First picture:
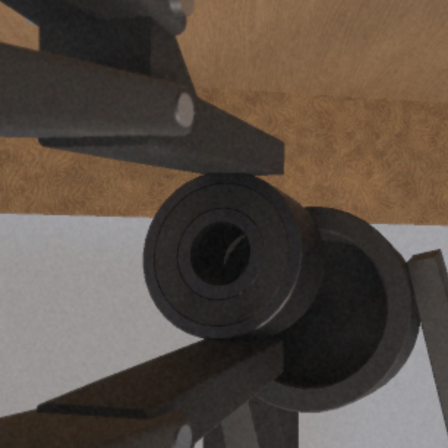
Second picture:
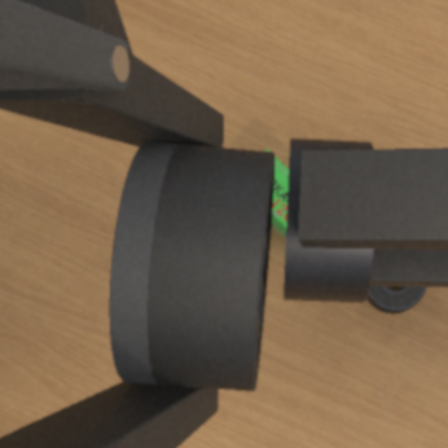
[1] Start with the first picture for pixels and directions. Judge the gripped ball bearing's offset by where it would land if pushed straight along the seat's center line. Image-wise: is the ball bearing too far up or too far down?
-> Too far up

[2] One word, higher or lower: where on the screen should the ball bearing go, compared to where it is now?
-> lower

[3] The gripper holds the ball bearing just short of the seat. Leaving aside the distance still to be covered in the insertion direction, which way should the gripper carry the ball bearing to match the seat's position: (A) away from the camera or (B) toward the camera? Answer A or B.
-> B

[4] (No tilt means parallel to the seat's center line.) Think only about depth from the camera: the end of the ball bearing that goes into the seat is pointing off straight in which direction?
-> Toward the camera

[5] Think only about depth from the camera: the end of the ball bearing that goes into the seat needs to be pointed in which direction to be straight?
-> Away from the camera
